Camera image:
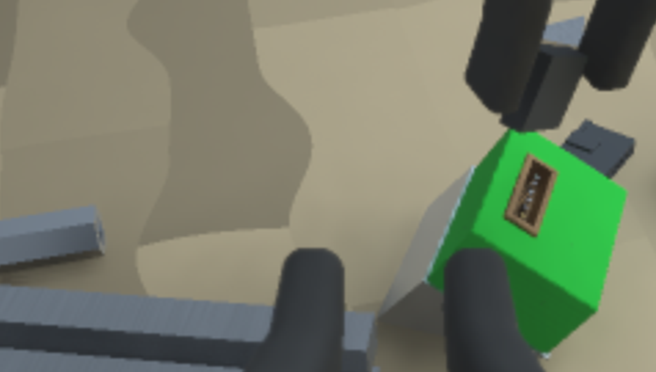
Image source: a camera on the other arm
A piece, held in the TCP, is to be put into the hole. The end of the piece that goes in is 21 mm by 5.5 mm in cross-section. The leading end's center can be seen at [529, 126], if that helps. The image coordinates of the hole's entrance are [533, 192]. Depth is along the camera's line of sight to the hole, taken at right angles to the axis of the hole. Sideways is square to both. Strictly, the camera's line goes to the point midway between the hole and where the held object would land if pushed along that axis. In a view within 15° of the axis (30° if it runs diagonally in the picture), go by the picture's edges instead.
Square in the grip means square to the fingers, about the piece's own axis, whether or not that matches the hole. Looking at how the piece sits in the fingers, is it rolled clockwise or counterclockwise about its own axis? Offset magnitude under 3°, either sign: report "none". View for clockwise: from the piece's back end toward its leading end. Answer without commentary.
counterclockwise
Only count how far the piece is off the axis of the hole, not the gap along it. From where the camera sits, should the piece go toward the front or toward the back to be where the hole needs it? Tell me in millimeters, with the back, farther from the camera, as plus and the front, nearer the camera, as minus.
+22 mm
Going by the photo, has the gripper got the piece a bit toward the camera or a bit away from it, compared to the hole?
A bit toward the camera, 22 mm.
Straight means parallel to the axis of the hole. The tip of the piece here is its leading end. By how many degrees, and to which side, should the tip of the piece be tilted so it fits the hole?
18° to the left
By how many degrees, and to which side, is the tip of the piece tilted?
18° to the right
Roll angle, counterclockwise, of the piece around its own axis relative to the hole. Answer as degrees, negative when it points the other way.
-25
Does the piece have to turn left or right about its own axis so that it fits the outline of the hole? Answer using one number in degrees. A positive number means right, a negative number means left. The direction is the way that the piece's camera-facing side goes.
25
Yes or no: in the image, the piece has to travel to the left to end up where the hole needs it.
No
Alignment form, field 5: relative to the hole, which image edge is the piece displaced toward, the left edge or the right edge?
Left edge
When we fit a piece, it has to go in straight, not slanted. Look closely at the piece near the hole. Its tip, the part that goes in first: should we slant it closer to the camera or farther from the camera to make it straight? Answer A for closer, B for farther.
B
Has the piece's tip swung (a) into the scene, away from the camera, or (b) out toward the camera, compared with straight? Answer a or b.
b
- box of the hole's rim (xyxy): [512, 159, 552, 227]
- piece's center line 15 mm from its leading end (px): [556, 62]
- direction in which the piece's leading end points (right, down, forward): [-0.34, 0.89, 0.30]
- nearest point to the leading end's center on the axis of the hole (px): [605, 114]
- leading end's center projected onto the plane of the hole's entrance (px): [459, 207]
